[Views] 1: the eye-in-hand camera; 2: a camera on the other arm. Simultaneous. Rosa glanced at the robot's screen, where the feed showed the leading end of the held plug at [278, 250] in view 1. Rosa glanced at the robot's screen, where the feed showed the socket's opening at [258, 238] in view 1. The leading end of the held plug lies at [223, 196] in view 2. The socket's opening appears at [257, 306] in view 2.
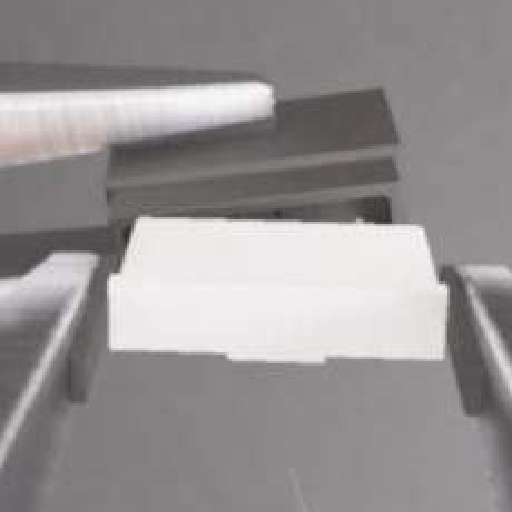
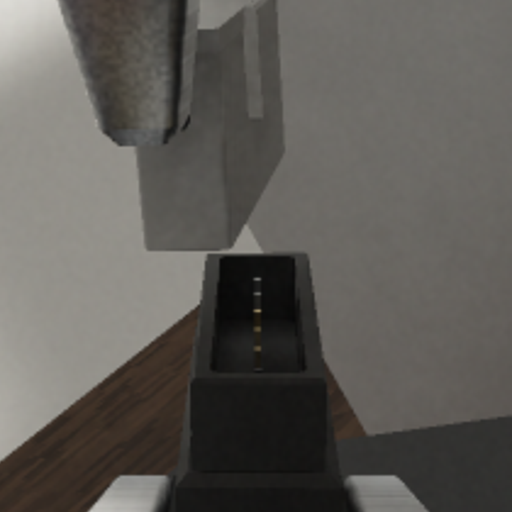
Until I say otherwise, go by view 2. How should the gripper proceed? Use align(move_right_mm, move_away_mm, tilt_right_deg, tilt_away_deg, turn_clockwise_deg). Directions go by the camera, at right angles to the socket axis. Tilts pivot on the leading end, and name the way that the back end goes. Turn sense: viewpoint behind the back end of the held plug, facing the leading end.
align(3.6, -3.2, 3, 2, -9)
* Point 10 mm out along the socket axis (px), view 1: [259, 271]
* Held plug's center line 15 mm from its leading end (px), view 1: [277, 300]
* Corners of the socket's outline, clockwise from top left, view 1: [120, 227], [389, 194], [395, 249], [131, 281]
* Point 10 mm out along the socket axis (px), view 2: [257, 216]
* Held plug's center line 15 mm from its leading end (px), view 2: [213, 55]
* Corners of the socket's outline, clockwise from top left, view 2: [219, 256], [294, 255], [307, 372], [209, 372]
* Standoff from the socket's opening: 11.3 mm
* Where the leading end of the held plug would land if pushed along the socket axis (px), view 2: [224, 297]
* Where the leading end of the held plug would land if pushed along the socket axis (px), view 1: [276, 213]
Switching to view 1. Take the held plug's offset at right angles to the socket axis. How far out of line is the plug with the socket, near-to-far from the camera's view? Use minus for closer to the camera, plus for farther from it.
-3.9 mm
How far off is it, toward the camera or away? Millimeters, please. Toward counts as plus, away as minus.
+3.9 mm
